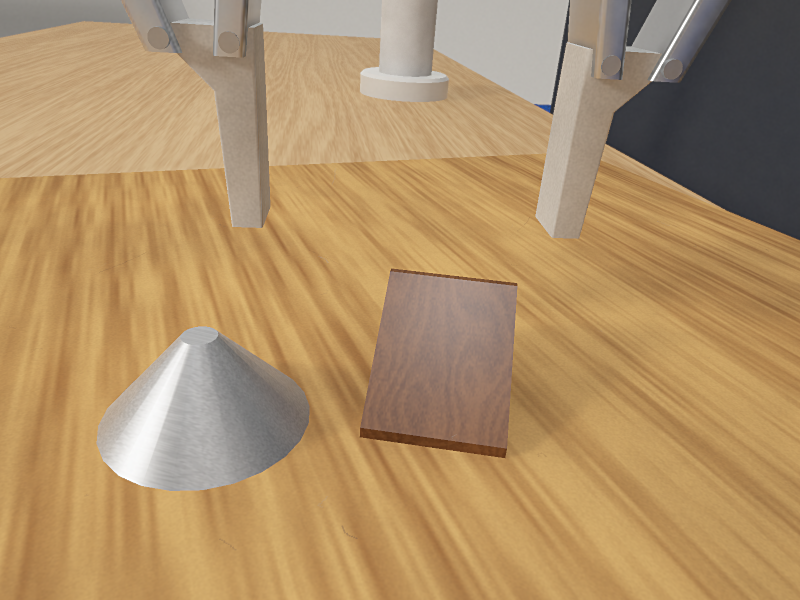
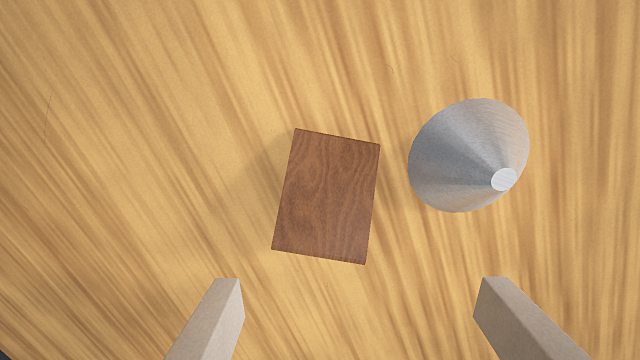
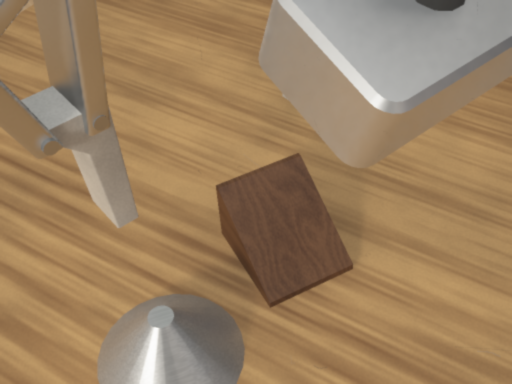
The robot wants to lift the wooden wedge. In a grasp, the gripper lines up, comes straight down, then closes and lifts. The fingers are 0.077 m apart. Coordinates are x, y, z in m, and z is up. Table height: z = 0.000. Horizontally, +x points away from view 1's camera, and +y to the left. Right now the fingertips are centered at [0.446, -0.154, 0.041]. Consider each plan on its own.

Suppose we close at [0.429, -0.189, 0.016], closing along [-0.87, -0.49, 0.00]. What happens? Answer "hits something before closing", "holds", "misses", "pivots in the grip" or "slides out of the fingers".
slides out of the fingers

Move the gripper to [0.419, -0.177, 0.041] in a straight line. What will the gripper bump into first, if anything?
Nothing

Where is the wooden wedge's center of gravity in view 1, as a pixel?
[443, 357]

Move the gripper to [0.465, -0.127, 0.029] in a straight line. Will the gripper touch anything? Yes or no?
No
